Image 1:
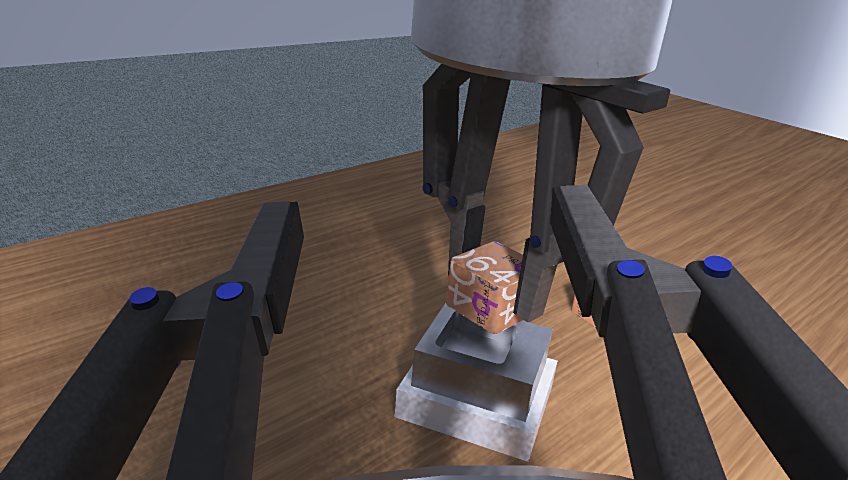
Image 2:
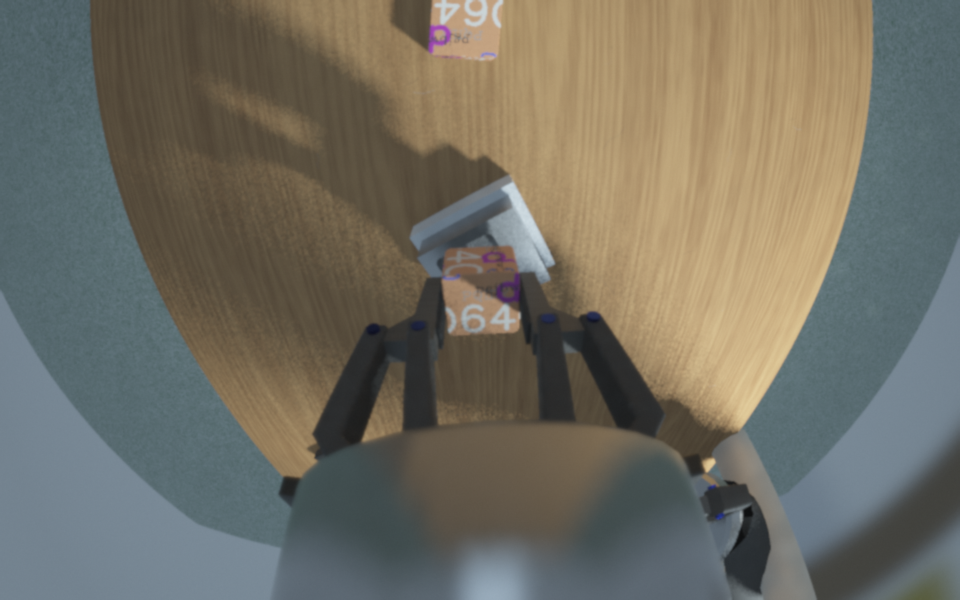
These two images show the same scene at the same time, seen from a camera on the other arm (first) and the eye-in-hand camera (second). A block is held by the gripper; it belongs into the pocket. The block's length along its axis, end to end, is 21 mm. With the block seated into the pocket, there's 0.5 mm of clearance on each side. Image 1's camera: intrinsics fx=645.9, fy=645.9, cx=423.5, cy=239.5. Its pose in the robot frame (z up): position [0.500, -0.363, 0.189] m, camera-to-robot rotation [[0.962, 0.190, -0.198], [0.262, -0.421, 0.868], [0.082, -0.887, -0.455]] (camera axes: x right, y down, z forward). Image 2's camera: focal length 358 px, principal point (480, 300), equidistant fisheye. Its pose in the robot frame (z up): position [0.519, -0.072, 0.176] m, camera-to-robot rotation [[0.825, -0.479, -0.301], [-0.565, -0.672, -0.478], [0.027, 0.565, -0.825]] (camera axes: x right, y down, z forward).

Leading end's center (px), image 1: (491, 307)
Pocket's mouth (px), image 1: (477, 335)
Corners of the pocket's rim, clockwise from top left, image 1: (455, 309), (519, 327), (502, 365), (433, 344)
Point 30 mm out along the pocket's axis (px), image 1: (486, 273)
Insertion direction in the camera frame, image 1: [-0.08, 0.89, 0.45]
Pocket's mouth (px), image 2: (477, 271)
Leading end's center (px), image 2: (480, 276)
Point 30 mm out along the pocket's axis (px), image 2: (479, 310)
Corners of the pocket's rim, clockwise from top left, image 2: (433, 261), (490, 231), (519, 281), (466, 306)
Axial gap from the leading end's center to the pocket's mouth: 13 mm
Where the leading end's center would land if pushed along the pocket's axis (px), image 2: (480, 262)
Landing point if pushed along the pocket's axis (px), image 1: (487, 333)
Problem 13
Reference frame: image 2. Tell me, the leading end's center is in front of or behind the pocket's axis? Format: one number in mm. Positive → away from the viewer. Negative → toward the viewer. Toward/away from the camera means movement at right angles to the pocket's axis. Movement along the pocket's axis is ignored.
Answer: -5
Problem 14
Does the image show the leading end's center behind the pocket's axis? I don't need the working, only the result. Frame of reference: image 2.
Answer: No
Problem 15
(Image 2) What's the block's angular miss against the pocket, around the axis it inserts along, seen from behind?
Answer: 26 degrees clockwise
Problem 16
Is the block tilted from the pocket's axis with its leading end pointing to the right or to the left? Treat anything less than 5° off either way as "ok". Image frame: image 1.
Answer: ok
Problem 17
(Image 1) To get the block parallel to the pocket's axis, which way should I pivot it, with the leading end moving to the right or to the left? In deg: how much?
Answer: 0°
